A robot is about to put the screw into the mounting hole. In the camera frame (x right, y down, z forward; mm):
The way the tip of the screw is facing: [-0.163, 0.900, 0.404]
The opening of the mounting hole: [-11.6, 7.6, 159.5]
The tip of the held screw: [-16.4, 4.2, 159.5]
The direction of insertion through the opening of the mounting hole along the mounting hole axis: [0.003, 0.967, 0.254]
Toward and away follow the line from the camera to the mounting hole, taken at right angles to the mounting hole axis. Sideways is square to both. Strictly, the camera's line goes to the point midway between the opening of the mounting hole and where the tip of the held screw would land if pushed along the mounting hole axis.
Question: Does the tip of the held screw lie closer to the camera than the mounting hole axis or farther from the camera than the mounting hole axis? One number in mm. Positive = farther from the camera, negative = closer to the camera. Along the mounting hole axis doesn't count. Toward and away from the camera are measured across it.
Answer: 1.2
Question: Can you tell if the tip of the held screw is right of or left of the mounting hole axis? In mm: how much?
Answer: Left, 4.8 mm
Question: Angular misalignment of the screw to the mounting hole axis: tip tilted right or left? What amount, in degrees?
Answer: Left, 9°
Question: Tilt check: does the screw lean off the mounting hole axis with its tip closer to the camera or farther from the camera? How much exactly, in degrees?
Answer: Farther, 10°
